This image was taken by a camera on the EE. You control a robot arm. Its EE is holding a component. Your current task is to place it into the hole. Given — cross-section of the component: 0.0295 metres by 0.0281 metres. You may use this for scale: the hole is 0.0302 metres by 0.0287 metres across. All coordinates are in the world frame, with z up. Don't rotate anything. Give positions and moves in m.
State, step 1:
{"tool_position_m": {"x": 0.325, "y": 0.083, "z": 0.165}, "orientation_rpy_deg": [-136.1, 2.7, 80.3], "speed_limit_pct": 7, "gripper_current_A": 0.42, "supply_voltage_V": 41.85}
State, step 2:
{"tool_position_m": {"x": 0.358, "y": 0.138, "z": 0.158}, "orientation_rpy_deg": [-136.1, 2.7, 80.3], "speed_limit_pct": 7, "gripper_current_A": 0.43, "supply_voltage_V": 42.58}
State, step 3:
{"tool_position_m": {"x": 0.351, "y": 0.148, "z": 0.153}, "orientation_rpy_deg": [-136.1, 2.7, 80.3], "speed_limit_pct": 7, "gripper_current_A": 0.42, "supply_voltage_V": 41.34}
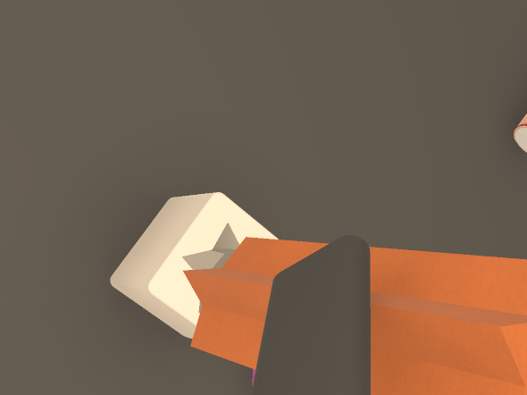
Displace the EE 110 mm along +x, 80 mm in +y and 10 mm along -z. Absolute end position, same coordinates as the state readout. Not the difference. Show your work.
Now at {"x": 0.351, "y": 0.148, "z": 0.153}
Move by {"x": 0.110, "y": 0.080, "z": -0.010}
x: 0.351 + 0.110 = 0.461
y: 0.148 + 0.080 = 0.228
z: 0.153 - 0.010 = 0.143
=> {"x": 0.461, "y": 0.228, "z": 0.143}

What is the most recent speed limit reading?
7%
